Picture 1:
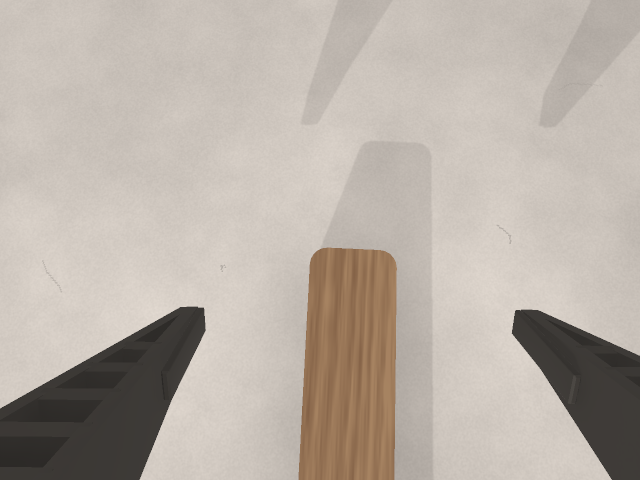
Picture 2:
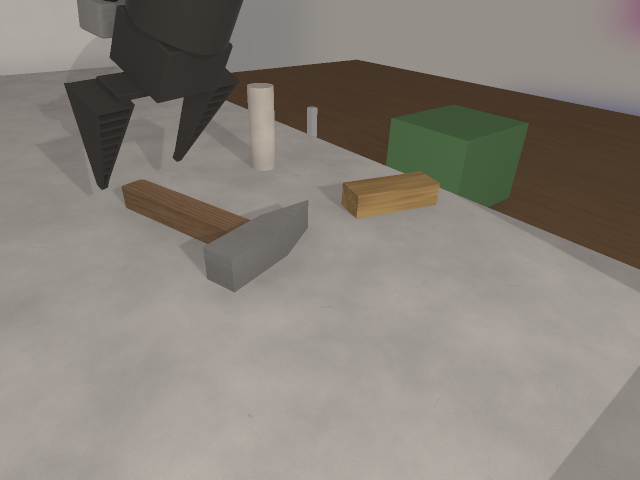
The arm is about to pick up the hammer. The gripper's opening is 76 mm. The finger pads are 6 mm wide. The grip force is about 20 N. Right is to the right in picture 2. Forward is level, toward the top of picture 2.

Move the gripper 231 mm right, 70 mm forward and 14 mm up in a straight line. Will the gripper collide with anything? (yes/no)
no
